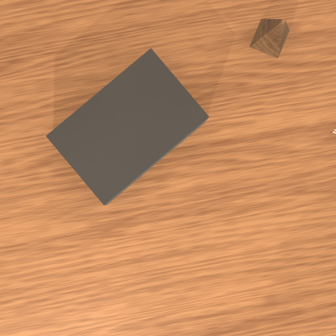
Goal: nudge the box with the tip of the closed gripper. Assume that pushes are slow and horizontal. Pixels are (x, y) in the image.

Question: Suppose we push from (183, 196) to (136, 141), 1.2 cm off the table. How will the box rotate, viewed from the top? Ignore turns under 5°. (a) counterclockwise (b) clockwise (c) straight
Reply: c
